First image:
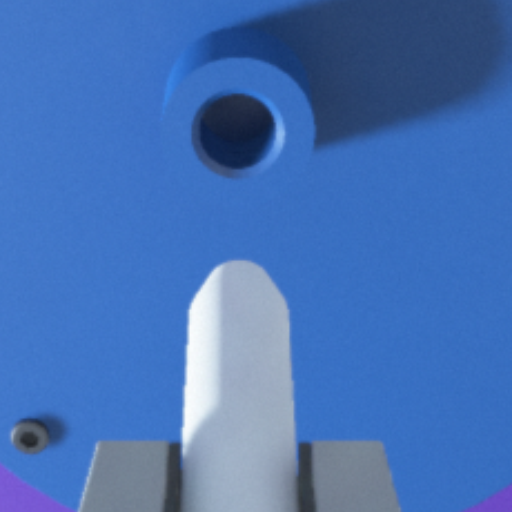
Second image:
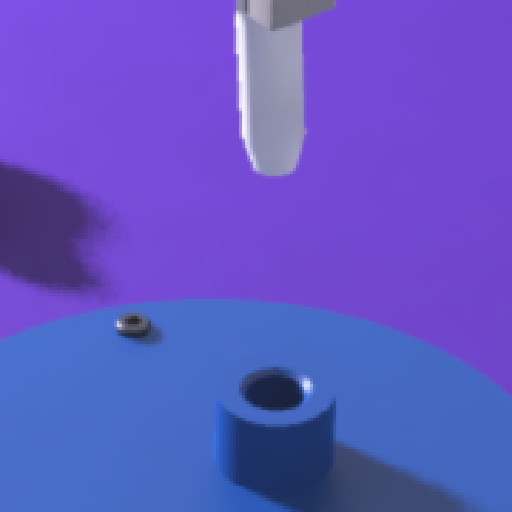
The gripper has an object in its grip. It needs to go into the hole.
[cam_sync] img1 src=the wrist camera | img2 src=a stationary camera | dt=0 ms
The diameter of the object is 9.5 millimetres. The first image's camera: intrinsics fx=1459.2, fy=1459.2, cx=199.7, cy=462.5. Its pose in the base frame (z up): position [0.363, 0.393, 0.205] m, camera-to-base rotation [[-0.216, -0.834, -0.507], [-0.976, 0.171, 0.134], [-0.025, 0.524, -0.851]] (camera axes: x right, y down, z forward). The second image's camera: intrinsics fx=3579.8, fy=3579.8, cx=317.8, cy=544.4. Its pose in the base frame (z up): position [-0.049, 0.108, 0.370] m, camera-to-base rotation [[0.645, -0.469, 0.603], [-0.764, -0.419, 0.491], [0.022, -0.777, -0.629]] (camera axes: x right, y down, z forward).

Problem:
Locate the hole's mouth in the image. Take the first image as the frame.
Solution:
[237, 134]

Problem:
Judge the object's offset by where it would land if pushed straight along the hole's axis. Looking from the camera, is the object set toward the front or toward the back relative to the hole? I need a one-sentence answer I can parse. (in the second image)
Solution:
It is set toward the front.

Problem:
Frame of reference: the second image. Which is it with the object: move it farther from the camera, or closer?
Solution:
Move it farther from the camera, 1 mm.

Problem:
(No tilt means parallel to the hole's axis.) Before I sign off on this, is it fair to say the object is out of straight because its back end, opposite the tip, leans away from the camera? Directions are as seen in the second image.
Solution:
No

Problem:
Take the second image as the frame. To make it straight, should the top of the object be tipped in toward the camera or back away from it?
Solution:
It should be tipped 2 degrees back away from the camera.

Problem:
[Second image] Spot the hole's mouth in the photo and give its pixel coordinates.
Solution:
[275, 389]

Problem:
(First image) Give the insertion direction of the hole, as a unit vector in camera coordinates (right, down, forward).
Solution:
[0.02, -0.52, 0.85]

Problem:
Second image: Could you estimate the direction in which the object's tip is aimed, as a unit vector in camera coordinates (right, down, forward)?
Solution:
[0.03, 0.75, 0.66]

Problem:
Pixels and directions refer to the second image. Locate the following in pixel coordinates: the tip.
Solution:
[275, 164]

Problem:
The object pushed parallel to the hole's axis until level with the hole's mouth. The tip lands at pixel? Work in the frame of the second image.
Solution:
[271, 392]

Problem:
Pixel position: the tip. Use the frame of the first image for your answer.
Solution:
[239, 289]

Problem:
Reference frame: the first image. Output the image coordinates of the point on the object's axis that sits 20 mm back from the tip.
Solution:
[239, 397]

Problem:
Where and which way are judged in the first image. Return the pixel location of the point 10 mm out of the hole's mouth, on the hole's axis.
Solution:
[237, 162]

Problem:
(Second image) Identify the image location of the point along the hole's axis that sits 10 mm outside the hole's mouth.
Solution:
[276, 338]

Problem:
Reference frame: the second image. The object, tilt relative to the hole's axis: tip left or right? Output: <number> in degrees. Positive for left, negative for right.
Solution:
-3

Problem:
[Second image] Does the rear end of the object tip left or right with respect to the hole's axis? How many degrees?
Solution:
3° left

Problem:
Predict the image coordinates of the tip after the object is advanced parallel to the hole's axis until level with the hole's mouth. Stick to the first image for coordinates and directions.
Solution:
[239, 143]

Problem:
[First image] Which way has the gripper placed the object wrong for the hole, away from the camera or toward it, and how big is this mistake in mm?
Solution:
Away from the camera, 1 mm.

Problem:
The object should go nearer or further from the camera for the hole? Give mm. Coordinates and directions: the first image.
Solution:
Nearer, 1 mm.
